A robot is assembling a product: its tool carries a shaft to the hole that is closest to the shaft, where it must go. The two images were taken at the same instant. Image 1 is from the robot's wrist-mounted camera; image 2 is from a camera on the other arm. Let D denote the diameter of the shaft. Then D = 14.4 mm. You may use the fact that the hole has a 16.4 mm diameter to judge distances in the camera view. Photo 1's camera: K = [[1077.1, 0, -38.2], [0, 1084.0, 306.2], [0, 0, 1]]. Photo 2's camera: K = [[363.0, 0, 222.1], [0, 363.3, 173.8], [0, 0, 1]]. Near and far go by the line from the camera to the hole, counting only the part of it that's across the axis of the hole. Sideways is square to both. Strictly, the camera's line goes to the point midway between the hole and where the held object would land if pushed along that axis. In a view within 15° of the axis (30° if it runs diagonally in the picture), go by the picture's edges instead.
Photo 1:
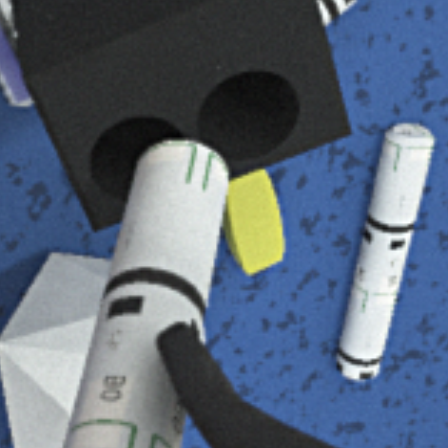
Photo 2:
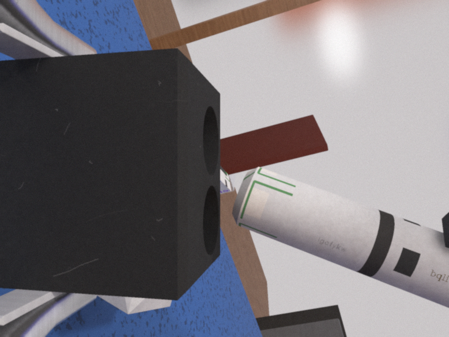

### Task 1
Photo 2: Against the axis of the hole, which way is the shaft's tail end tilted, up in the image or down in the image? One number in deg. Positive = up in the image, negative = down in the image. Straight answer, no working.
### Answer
-20
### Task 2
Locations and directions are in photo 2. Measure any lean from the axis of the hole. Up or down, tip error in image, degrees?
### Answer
Up 20°
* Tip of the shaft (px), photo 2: (240, 193)
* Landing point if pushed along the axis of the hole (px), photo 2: (211, 192)
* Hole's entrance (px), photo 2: (211, 219)
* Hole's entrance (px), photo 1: (138, 159)
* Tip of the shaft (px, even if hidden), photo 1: (183, 169)
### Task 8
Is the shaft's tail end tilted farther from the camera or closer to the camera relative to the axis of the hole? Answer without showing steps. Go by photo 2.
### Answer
Farther
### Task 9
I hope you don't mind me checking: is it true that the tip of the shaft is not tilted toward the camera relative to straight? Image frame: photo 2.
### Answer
No
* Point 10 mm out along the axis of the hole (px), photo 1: (148, 193)
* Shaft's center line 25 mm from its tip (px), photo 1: (158, 281)
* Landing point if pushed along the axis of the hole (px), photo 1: (175, 146)
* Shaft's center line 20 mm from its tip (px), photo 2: (323, 224)
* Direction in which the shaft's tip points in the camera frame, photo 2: [-0.93, -0.34, 0.17]
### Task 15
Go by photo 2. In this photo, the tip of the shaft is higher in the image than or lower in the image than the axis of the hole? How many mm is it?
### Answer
6.4 mm higher
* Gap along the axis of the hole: 6.9 mm
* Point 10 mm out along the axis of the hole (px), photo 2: (253, 221)
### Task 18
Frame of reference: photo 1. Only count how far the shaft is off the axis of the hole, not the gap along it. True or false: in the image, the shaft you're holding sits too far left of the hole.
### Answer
False
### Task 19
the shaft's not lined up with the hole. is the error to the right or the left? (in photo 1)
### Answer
to the right
